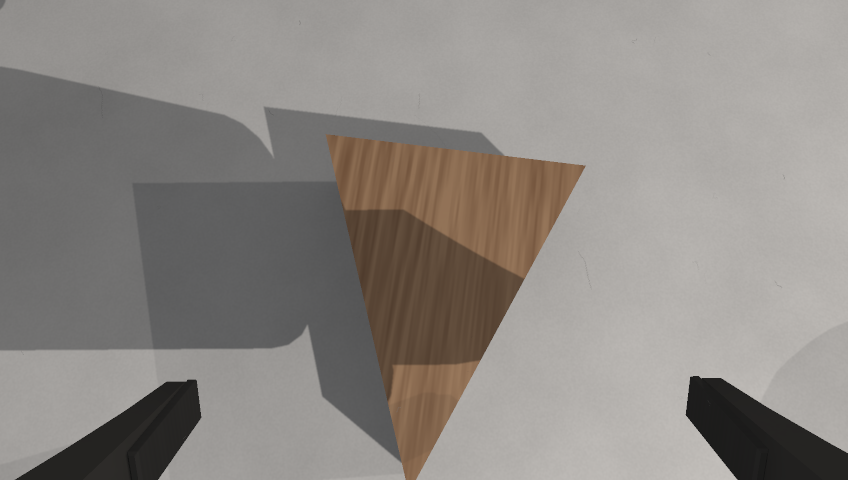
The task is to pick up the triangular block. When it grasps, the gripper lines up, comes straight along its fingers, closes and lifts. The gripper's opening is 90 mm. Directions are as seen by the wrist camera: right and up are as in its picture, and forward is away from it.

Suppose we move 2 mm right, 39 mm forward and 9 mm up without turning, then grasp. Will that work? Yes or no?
Yes

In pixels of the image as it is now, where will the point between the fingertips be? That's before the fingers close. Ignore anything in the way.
(443, 319)

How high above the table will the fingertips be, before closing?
19 mm

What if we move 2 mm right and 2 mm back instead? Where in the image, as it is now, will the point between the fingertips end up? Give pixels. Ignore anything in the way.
(451, 399)

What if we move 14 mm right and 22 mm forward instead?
(502, 369)
